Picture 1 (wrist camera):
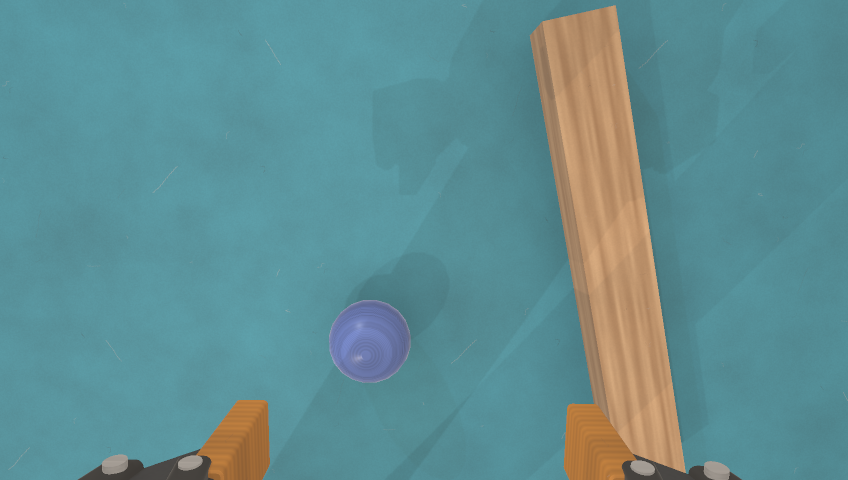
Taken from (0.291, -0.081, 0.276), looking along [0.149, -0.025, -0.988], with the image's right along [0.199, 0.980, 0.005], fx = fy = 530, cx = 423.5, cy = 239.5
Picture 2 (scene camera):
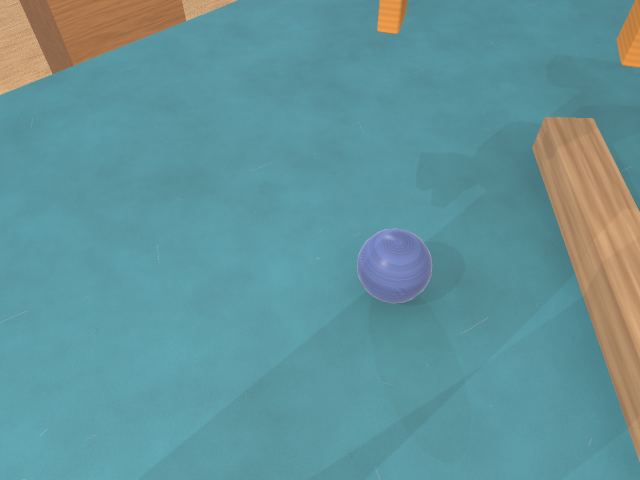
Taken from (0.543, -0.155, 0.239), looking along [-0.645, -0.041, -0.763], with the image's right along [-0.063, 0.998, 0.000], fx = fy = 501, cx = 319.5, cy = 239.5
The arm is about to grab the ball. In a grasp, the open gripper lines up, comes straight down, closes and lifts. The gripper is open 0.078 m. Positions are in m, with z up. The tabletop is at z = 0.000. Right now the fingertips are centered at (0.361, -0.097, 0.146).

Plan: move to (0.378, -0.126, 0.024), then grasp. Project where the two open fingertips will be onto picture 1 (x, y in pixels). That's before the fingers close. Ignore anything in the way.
(289, 350) and (447, 352)

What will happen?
It's held firmly, and lifts cleanly.
